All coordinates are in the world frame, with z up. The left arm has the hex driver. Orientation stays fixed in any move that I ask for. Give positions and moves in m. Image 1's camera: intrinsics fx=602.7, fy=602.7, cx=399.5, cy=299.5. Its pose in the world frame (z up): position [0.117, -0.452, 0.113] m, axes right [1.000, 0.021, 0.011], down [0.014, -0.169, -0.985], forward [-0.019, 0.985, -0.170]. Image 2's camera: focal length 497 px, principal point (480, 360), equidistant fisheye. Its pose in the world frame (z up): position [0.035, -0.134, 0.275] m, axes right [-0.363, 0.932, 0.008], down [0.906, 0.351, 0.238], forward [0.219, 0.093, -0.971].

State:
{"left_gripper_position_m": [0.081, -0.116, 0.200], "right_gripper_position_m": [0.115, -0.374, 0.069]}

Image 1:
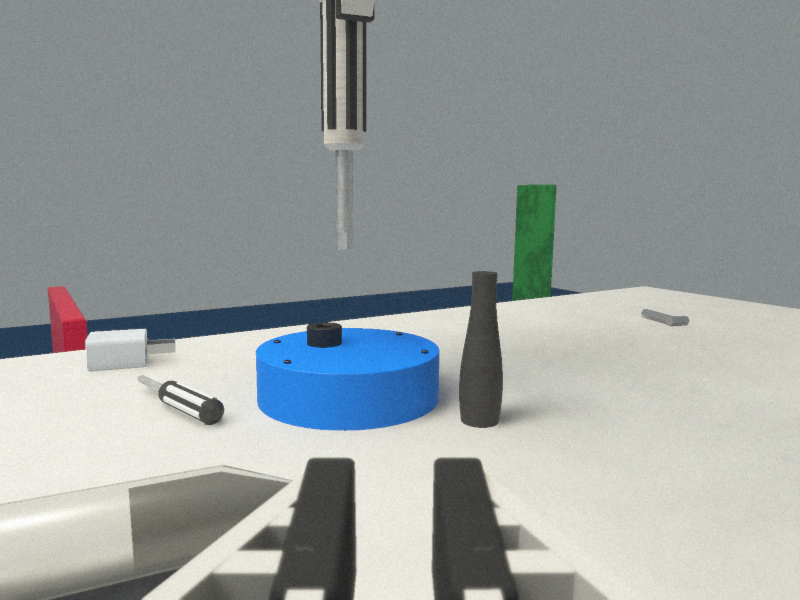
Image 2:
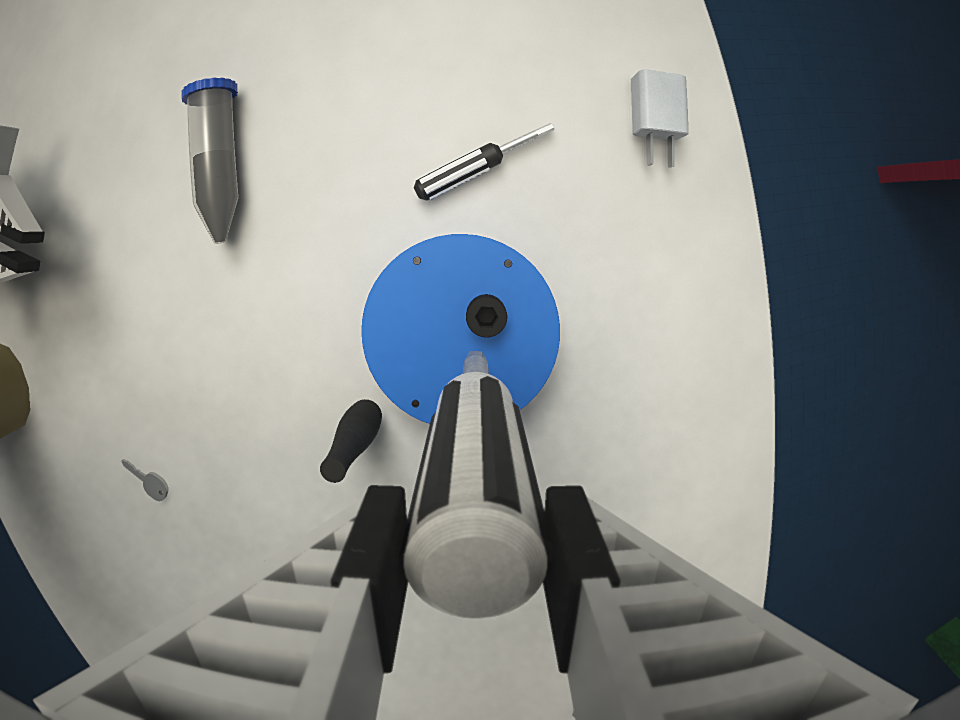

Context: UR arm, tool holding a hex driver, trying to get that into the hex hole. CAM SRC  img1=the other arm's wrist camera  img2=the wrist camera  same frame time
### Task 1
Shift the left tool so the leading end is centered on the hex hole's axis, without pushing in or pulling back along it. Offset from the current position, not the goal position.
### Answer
[-0.012, 0.001, 0.000]

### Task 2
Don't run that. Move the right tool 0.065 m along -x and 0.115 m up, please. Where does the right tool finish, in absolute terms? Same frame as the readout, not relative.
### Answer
[0.050, -0.374, 0.184]
